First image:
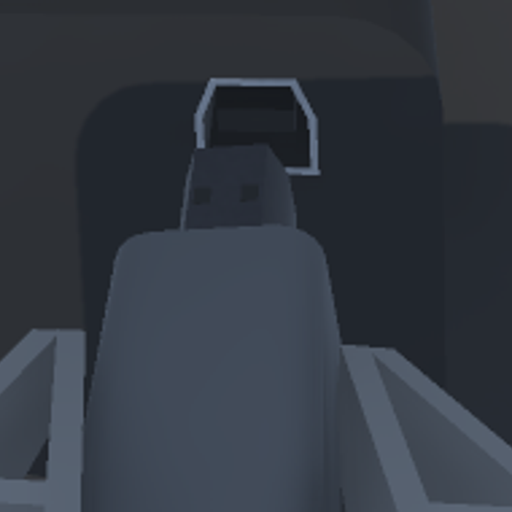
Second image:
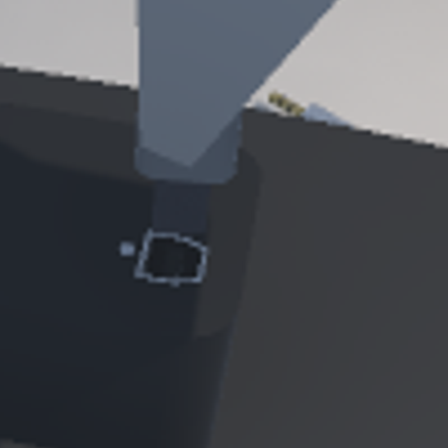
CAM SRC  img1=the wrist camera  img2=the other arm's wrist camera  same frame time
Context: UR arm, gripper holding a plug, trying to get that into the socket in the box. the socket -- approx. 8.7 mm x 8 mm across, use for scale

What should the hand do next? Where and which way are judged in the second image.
Roll the plug 6° clockwise, as seen from its tail end. Move the plug 1 mm nearer to the camera. Then slide it straight in.
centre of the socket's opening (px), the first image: (255, 126)
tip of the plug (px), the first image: (238, 182)
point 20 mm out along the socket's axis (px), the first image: (241, 302)
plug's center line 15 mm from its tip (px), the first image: (225, 328)
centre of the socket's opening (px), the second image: (173, 259)
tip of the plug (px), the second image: (179, 217)
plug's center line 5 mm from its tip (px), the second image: (182, 190)
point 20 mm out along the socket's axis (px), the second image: (188, 149)
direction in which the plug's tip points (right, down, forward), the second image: [-0.05, 0.66, 0.75]
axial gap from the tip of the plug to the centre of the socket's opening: 7 mm
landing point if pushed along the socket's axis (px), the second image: (174, 254)
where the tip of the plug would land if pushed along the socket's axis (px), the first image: (244, 126)
